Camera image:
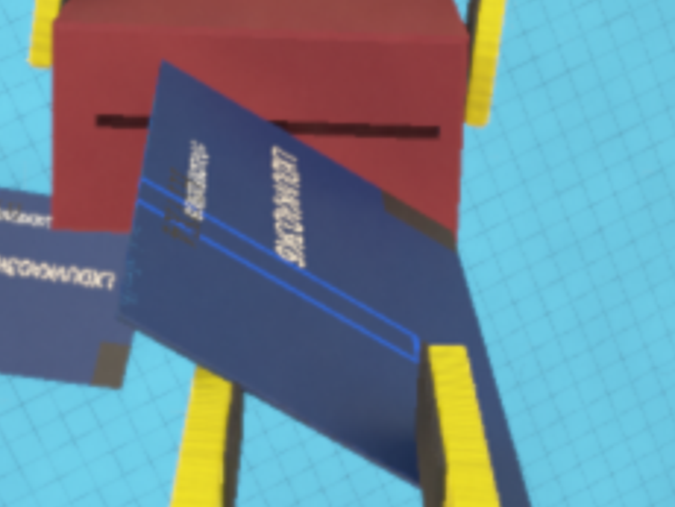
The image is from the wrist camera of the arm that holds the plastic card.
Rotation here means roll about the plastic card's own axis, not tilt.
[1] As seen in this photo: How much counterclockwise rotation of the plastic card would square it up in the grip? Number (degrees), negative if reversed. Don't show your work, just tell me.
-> +30.9
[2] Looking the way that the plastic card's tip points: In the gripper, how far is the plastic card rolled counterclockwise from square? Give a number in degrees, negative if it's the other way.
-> -30.9
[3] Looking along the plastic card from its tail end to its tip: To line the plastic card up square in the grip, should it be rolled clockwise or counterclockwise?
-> counterclockwise
